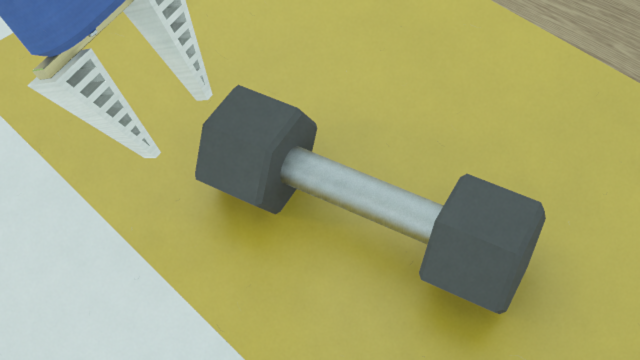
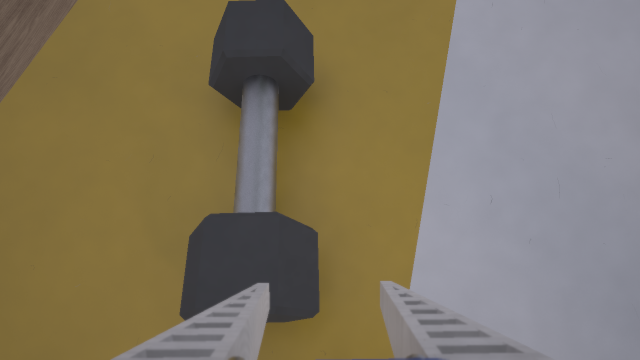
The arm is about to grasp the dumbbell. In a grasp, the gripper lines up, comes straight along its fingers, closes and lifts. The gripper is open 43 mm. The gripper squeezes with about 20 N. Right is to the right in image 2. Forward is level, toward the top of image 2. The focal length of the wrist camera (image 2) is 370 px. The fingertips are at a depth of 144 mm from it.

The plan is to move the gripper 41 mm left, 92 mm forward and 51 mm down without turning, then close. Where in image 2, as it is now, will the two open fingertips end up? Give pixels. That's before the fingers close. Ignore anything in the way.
(222, 151) and (292, 150)

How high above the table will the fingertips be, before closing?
32 mm

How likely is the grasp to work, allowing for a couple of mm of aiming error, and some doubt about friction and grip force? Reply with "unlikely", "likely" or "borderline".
borderline
